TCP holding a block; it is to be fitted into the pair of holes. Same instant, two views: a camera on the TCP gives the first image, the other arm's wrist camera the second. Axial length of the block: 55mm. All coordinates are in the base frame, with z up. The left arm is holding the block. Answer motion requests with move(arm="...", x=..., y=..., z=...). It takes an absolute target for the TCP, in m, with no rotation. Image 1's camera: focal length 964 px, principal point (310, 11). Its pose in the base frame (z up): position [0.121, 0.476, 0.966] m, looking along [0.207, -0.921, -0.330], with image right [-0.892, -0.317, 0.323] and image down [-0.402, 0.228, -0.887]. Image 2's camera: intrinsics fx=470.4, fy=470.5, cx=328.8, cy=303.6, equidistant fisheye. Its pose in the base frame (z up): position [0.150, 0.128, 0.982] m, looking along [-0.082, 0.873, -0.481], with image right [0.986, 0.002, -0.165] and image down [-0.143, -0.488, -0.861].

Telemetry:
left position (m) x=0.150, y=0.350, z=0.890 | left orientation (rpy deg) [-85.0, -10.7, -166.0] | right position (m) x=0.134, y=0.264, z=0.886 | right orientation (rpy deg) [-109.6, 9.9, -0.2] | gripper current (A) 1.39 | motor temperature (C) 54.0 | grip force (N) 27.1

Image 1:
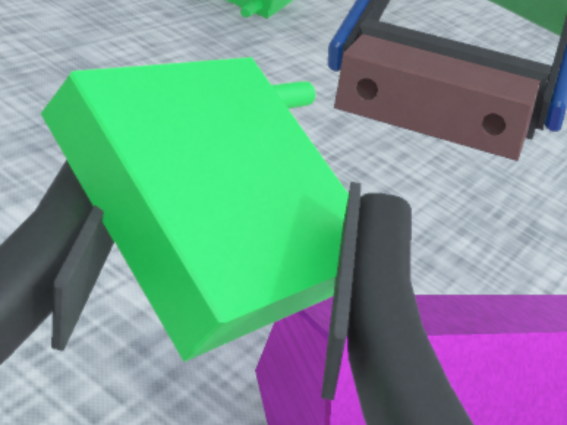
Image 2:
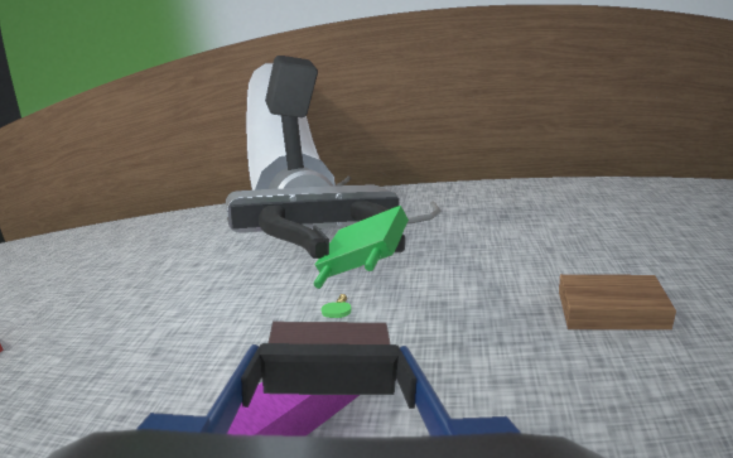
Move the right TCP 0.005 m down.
move(arm="right", x=0.134, y=0.264, z=0.881)

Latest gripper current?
1.39 A
